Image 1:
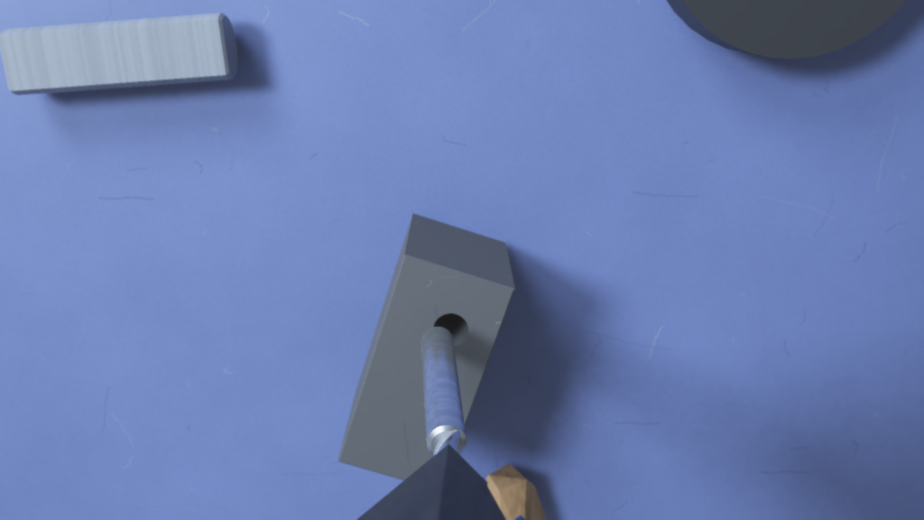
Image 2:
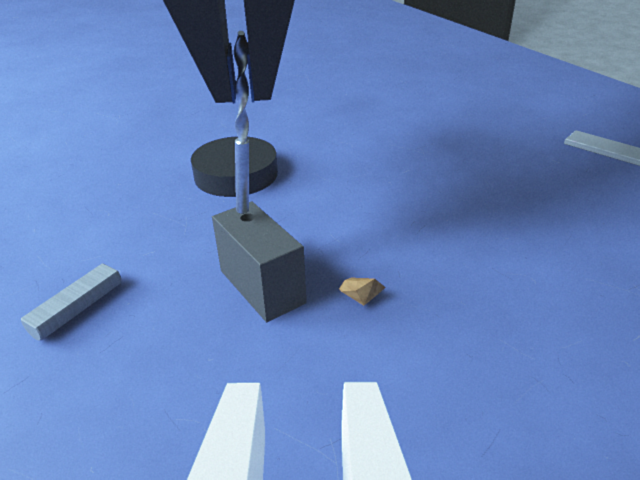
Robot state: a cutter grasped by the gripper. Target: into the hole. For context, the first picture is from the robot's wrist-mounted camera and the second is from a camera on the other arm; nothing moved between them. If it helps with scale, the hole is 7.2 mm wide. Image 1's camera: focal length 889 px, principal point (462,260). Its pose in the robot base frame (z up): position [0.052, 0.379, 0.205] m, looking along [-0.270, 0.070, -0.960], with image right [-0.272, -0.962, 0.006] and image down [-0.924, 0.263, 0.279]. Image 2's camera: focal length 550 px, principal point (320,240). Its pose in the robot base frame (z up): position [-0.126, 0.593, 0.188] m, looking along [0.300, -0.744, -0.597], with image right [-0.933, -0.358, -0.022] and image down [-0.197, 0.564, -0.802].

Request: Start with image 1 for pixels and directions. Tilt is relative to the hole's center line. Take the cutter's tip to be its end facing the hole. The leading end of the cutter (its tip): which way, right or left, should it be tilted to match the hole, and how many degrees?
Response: Right, 3.7°
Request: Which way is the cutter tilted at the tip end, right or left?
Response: Left
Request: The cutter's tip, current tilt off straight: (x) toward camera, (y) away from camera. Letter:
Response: x
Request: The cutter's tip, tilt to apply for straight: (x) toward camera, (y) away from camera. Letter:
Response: y
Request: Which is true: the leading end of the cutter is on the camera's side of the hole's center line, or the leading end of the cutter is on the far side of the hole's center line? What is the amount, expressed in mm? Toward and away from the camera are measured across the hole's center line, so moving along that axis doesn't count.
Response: 0.1 mm to the far side
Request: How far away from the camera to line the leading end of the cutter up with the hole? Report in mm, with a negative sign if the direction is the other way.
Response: -0.1
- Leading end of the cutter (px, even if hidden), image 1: (437,339)
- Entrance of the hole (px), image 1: (450,330)
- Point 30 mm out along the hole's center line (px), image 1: (449,392)
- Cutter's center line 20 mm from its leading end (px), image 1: (441,389)
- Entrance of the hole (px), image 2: (247,217)
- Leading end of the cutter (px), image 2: (242,210)
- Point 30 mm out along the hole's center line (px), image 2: (240,163)
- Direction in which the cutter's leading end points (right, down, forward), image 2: [-0.08, 0.80, 0.59]
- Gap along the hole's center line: 5.4 mm
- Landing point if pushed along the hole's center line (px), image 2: (243,220)
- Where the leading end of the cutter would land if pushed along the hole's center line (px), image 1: (437,330)
